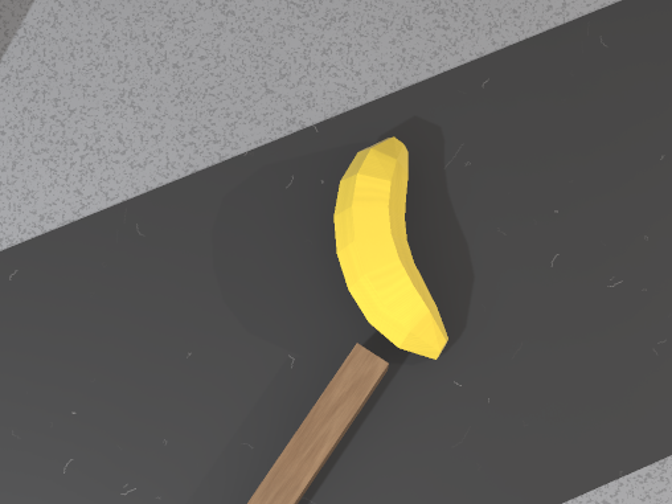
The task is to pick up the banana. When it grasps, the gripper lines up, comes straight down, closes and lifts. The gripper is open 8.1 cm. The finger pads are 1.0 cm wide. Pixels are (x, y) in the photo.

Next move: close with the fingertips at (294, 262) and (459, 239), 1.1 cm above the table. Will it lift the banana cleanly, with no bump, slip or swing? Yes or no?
Yes
